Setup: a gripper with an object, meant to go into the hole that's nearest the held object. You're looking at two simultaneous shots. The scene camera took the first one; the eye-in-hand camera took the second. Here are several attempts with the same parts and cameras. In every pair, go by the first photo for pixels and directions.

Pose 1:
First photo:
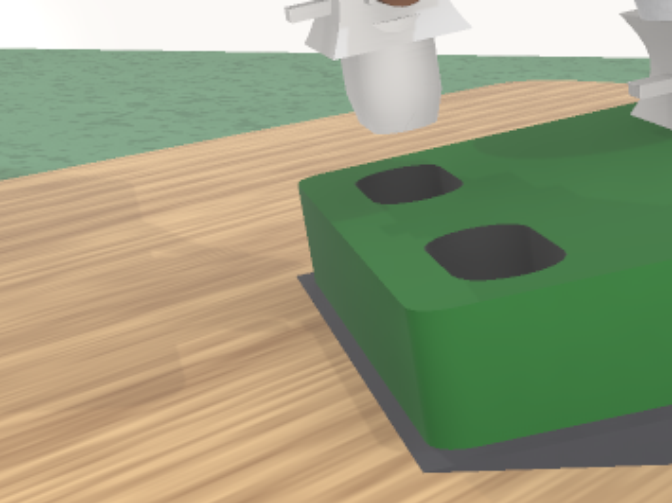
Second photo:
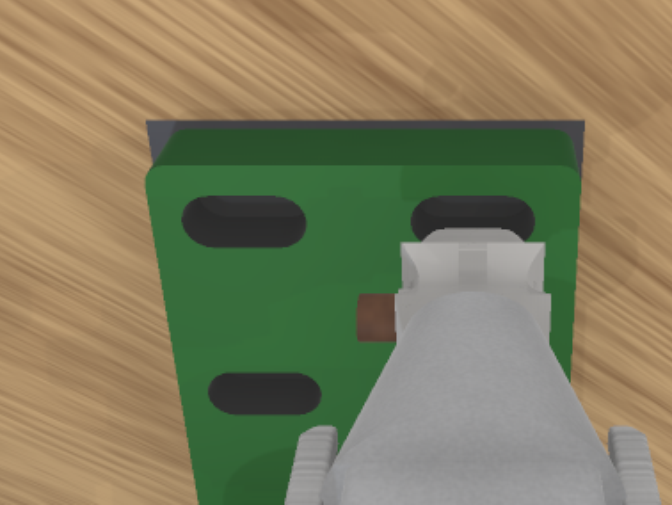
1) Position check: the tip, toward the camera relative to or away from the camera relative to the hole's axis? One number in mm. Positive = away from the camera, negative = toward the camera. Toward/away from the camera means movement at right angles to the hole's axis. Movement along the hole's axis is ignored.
0.0
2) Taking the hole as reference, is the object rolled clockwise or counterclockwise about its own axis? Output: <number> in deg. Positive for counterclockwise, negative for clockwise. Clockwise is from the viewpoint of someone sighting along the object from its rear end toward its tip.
0
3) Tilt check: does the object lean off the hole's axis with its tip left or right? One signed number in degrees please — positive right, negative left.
0
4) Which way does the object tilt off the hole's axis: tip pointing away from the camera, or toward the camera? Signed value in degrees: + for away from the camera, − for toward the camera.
0
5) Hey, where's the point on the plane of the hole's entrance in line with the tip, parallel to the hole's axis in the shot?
(407,183)
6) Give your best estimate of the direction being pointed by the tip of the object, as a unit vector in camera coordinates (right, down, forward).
[0.22, 0.92, 0.32]

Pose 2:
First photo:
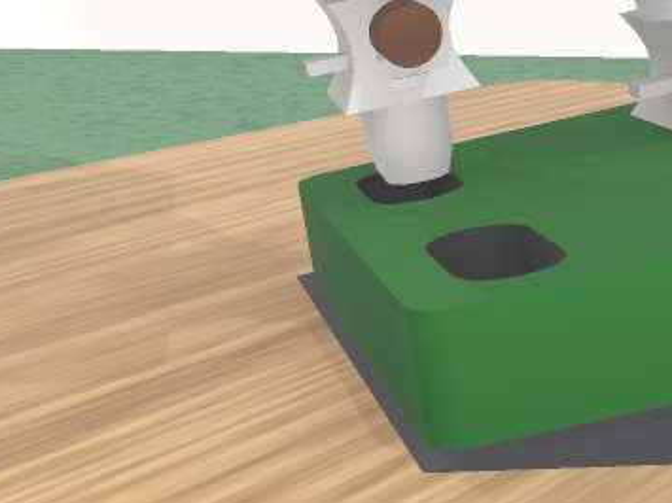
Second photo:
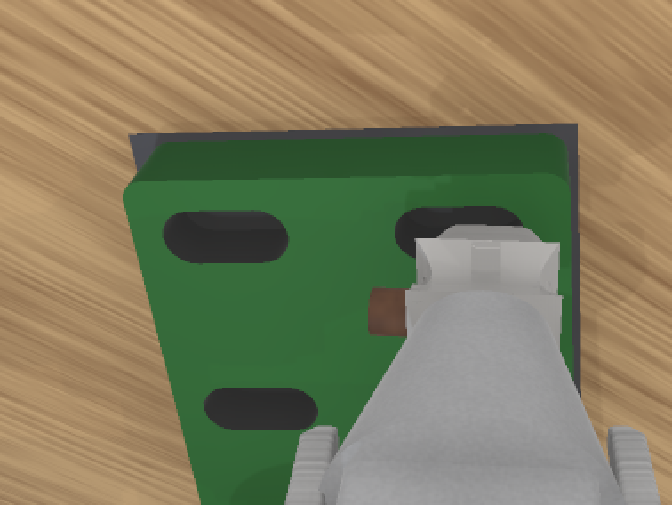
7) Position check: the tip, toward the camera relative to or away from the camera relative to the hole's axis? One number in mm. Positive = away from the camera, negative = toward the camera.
6.0
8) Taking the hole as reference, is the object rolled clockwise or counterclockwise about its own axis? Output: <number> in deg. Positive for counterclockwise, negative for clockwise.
-3
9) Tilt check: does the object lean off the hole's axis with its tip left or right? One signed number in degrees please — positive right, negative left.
0
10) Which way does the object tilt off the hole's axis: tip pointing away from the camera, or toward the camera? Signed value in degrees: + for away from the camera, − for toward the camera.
0
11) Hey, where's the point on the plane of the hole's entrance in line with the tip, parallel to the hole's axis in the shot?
(412,173)
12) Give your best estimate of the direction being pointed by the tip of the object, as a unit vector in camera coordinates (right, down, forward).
[0.22, 0.92, 0.32]

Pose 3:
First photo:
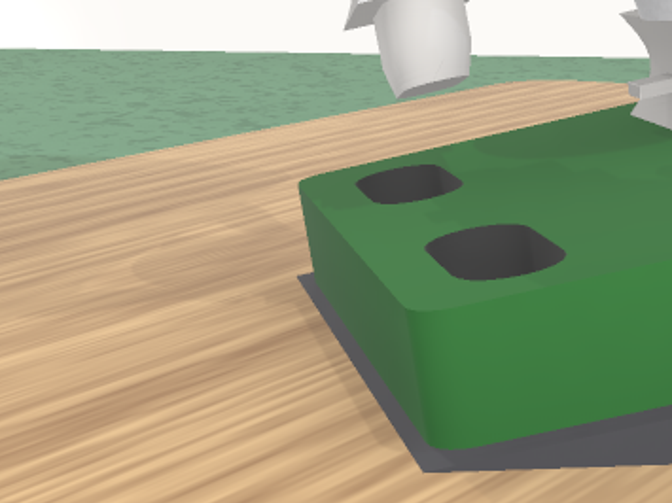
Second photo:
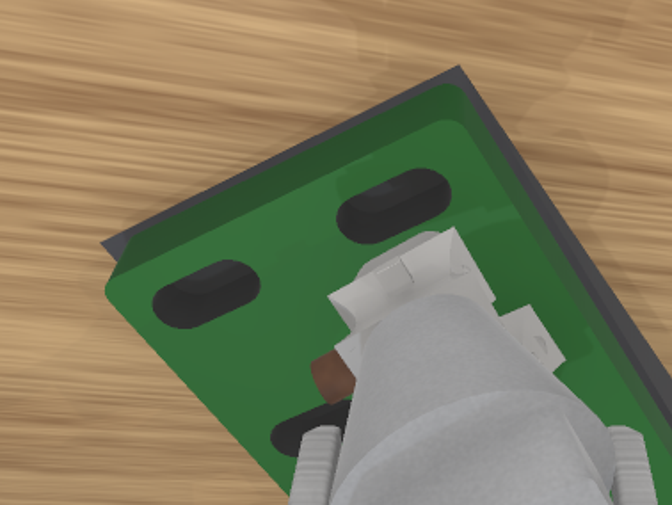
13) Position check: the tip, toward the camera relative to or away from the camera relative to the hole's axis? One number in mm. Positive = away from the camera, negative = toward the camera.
0.9
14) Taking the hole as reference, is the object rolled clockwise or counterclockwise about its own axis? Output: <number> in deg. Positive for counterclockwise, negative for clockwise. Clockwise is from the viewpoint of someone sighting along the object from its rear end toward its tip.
-3
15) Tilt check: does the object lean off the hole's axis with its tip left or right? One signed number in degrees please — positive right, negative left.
2
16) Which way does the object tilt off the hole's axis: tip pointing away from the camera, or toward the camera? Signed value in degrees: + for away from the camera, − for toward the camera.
-13
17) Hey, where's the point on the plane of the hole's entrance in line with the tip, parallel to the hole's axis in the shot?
(445,175)
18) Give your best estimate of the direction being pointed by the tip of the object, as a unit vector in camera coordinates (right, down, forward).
[0.21, 0.97, 0.11]

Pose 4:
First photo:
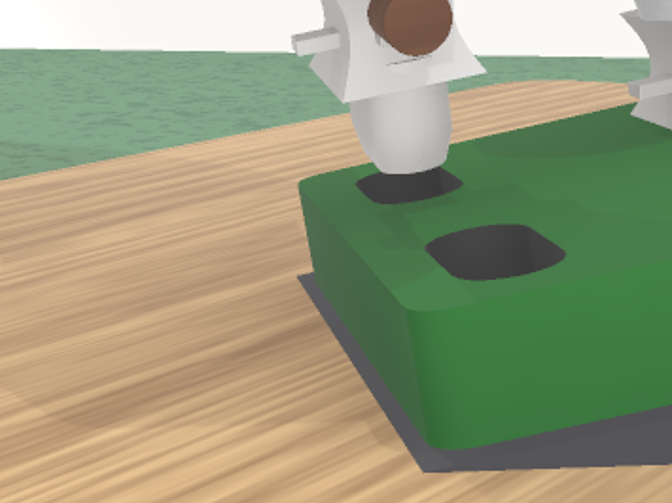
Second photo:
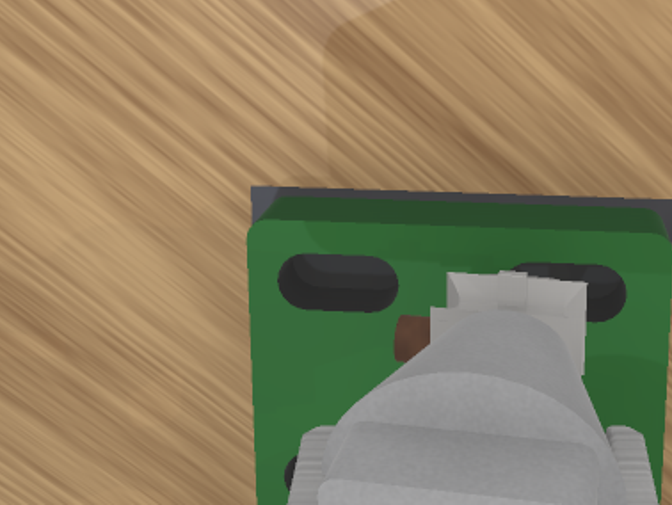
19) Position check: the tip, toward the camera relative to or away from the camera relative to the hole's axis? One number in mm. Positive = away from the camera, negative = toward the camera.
-8.0
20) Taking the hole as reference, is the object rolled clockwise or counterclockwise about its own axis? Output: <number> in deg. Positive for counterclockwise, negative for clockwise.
0
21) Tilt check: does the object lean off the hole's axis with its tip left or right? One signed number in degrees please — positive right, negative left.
-2
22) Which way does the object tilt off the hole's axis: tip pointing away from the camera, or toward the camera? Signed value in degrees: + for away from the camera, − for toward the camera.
5
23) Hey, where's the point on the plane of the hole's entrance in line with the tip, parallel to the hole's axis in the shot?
(410,195)
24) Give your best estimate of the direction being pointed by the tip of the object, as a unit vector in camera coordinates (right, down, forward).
[0.20, 0.89, 0.41]

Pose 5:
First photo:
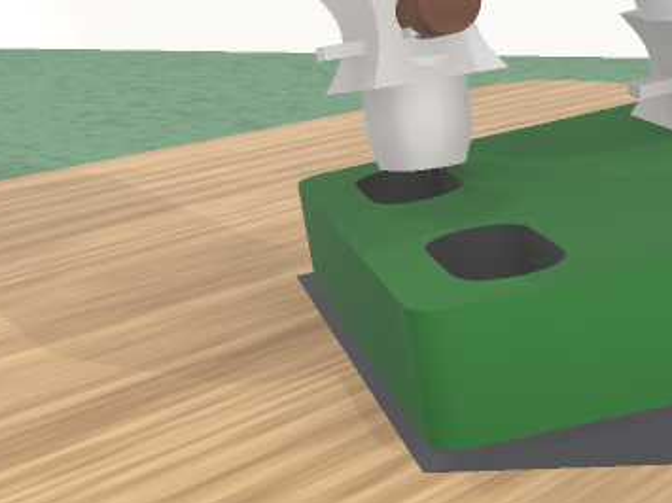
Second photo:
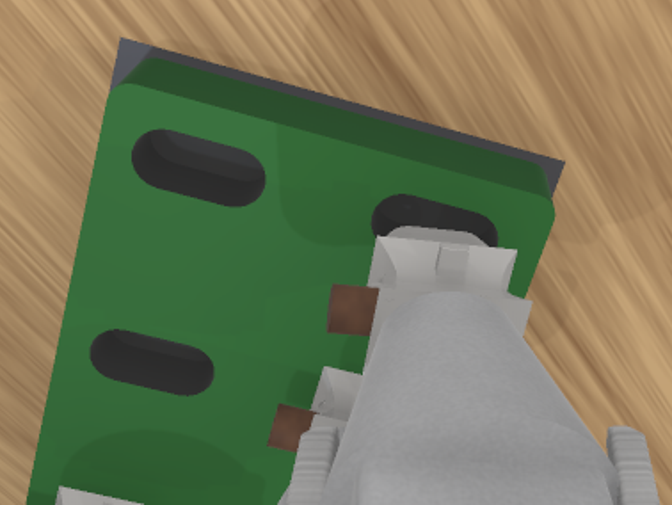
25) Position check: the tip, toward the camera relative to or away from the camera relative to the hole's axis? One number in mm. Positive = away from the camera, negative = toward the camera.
0.8
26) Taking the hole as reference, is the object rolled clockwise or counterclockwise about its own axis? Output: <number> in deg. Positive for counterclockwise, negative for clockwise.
6
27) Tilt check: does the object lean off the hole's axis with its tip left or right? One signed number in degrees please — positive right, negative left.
-2
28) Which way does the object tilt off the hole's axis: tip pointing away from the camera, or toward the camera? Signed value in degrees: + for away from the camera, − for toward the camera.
-8
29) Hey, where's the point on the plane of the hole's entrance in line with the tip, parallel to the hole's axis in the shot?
(424,179)
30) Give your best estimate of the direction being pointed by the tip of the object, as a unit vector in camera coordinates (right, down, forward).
[0.16, 0.97, 0.21]

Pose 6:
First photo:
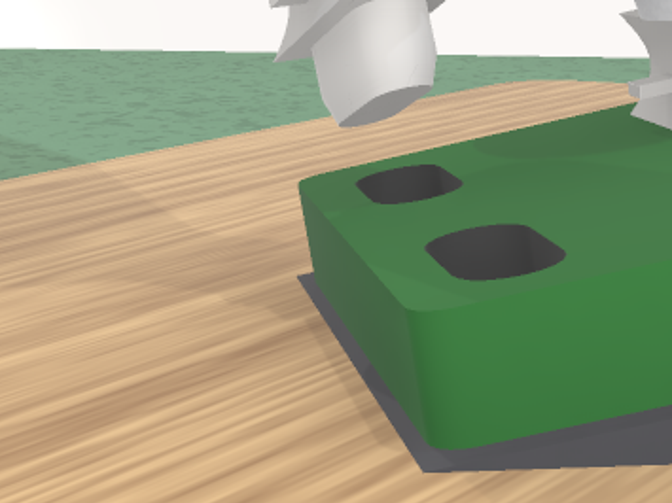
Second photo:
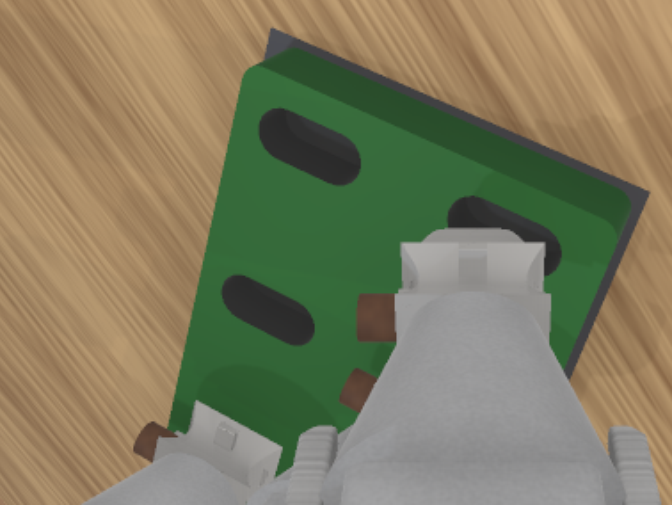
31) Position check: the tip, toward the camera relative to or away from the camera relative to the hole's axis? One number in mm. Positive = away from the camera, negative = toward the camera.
-3.5
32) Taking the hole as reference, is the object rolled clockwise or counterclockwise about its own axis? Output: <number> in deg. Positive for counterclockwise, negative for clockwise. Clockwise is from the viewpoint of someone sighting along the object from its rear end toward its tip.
16
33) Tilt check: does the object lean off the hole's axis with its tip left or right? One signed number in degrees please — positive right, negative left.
3
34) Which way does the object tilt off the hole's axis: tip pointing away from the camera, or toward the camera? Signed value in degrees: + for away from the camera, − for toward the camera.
-20
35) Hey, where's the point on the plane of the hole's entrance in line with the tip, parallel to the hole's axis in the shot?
(397,190)
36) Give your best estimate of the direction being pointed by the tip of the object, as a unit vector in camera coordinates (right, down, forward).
[0.20, 0.98, -0.03]
